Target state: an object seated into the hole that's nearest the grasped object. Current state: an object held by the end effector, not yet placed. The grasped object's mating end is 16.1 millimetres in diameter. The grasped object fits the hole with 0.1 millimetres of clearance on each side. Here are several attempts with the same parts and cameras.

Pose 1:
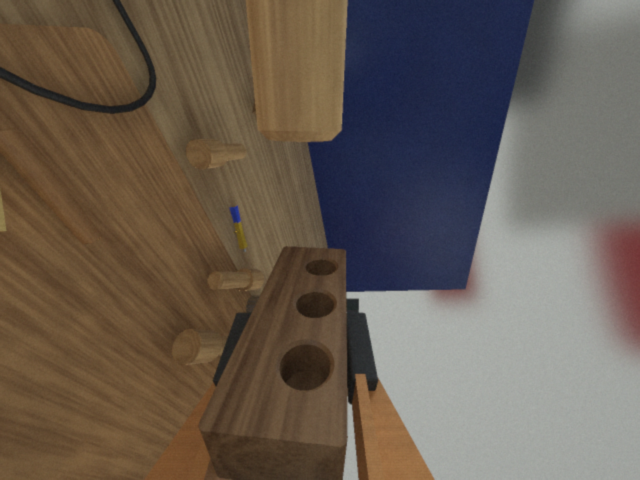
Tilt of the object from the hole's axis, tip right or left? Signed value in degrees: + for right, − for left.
0

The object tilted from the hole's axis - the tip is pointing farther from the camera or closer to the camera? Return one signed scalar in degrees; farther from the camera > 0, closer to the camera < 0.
0

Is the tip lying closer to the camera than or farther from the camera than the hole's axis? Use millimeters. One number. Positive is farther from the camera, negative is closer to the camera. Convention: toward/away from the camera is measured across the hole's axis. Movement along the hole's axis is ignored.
0

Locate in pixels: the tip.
[300, 139]

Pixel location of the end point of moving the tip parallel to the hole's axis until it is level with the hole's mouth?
[305, 362]

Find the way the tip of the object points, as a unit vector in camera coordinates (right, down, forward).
[-0.01, 0.90, 0.44]

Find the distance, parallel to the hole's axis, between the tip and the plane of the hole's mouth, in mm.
66 mm

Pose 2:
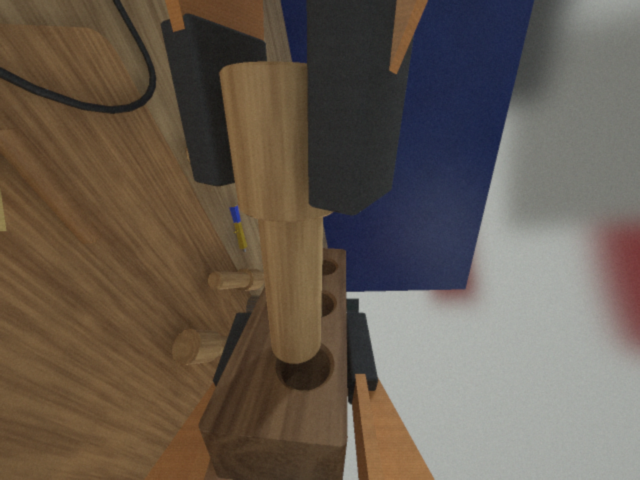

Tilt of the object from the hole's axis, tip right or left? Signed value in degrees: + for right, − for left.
0

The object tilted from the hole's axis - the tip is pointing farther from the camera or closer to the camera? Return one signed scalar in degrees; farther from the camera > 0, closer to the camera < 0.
0

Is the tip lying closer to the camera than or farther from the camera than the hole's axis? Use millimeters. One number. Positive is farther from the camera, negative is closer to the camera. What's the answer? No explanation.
+5

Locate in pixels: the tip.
[296, 345]

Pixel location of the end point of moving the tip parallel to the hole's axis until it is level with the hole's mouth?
[296, 349]

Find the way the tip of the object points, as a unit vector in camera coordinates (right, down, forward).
[-0.01, 0.90, 0.44]

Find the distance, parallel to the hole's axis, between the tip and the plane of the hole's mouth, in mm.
2 mm
